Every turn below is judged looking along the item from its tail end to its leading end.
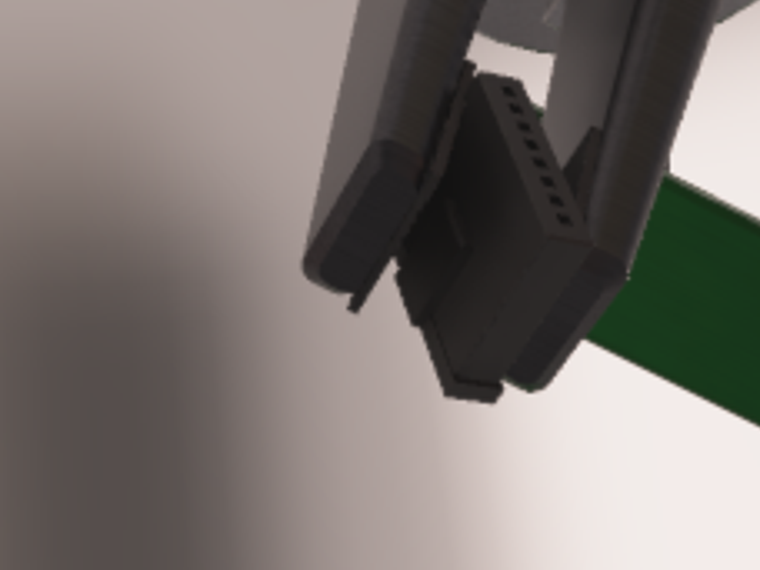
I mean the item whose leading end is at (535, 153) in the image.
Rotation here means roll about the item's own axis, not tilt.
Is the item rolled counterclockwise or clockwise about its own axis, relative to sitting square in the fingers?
clockwise

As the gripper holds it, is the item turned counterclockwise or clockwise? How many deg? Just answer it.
27° clockwise
